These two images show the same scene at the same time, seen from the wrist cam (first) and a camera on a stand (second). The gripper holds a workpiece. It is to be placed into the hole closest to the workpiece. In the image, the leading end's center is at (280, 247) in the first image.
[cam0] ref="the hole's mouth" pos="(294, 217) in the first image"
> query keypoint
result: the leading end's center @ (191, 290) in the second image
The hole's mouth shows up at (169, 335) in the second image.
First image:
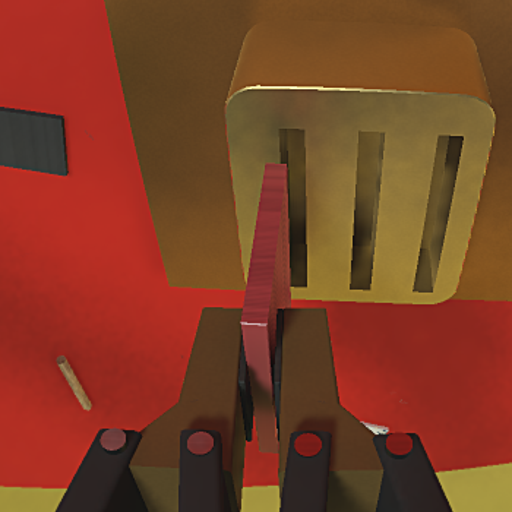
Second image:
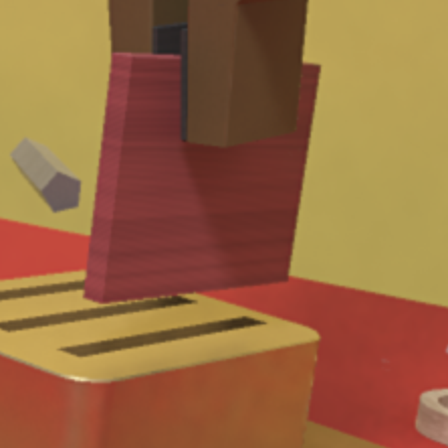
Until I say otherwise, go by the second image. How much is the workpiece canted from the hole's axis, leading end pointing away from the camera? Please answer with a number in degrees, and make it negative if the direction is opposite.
-1
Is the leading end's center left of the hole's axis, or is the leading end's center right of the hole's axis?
right
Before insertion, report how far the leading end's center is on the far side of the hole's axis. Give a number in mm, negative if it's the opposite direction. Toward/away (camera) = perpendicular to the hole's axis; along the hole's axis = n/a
-0.7
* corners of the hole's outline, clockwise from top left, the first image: (278, 128), (305, 129), (307, 287), (286, 286)
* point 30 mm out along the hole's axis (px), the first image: (284, 311)
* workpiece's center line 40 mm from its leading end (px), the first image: (263, 390)
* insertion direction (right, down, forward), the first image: [0.07, -0.73, 0.68]
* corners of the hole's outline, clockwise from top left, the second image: (55, 348), (245, 316), (269, 323), (80, 357)
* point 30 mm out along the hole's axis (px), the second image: (189, 176)
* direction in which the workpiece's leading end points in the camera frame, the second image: [-0.12, 0.95, 0.28]
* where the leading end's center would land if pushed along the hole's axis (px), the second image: (185, 338)
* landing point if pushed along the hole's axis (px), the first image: (283, 220)
